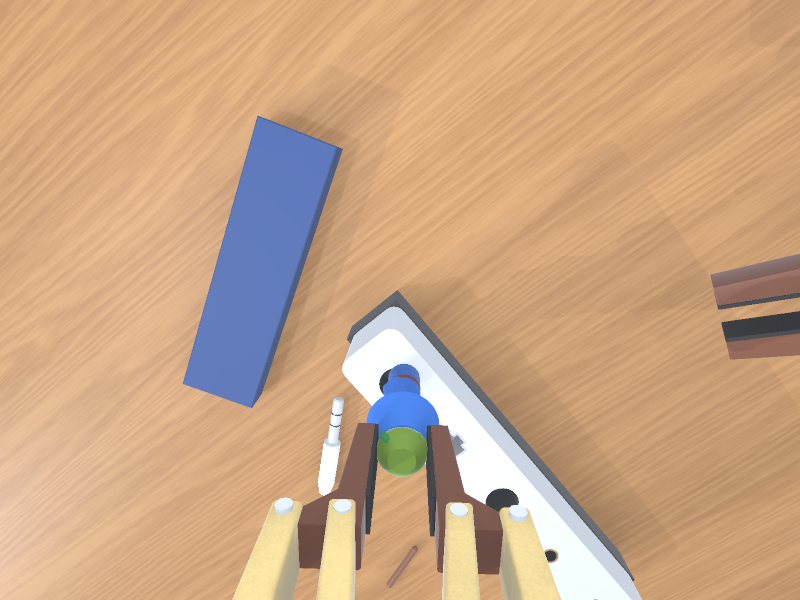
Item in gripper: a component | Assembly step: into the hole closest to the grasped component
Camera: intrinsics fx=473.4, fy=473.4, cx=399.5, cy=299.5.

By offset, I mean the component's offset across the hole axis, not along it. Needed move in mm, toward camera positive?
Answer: -3.7 mm

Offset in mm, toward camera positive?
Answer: 3.7 mm

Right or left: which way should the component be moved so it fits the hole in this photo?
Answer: left

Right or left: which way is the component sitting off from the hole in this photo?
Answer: right
